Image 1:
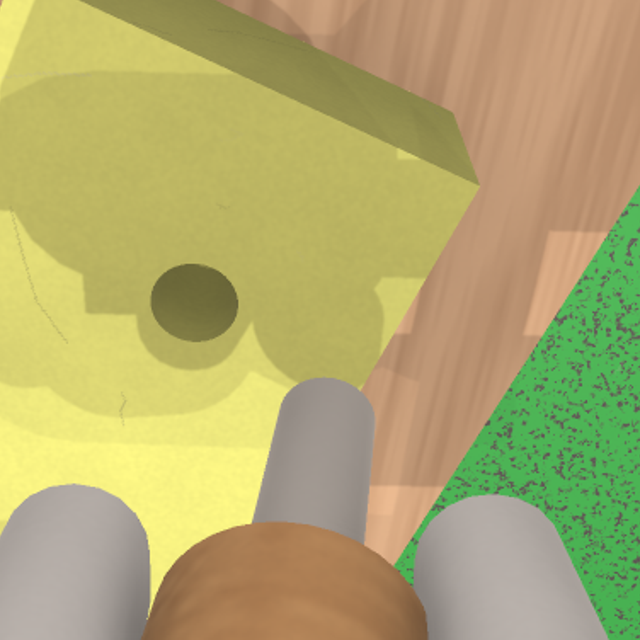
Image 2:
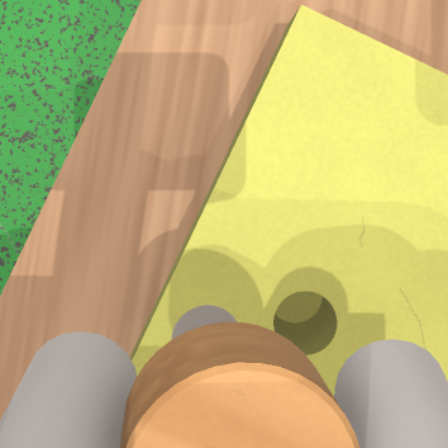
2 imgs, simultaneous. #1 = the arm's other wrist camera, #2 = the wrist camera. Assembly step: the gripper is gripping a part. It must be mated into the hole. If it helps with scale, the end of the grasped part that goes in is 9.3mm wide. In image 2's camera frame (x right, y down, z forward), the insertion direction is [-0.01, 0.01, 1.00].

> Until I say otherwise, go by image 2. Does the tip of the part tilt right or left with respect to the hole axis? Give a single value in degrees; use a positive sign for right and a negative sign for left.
-6
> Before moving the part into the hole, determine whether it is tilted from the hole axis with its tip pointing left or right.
left
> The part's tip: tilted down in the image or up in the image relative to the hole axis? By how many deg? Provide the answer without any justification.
1° up
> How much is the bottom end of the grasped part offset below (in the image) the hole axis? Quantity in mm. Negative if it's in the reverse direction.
-2.6
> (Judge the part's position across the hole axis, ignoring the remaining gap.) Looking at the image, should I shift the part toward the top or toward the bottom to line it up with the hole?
Shift it toward the bottom of the image.
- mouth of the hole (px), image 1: (194, 303)
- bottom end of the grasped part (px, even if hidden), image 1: (327, 413)
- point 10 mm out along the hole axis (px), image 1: (183, 348)
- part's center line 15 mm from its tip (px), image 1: (311, 511)
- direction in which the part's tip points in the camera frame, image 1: [0.13, -0.35, 0.93]
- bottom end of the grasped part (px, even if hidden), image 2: (206, 338)
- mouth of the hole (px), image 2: (305, 323)
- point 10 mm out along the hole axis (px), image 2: (312, 341)
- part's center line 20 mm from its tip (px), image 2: (219, 392)
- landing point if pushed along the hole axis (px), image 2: (209, 306)
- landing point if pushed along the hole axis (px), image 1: (327, 325)
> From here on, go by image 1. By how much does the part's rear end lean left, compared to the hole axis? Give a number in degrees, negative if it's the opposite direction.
6
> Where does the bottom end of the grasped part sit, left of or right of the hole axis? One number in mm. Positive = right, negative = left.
15.0
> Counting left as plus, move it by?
15.0 mm
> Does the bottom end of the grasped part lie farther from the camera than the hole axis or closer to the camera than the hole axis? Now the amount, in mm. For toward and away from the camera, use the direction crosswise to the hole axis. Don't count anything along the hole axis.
1.0 mm farther
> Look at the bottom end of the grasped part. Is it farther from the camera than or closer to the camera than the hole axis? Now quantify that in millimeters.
1.0 mm farther
